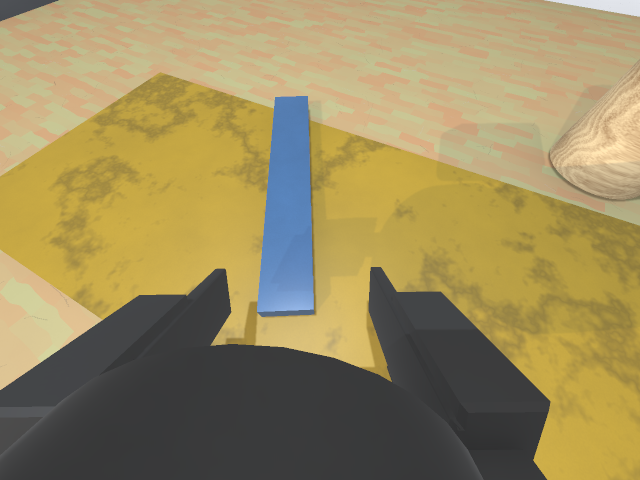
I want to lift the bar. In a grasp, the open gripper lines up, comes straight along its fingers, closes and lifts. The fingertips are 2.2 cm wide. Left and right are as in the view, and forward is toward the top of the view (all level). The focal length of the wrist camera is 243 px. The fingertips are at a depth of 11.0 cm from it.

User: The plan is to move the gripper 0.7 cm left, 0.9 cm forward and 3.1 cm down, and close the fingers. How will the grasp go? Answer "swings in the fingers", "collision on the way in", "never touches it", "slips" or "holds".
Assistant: holds
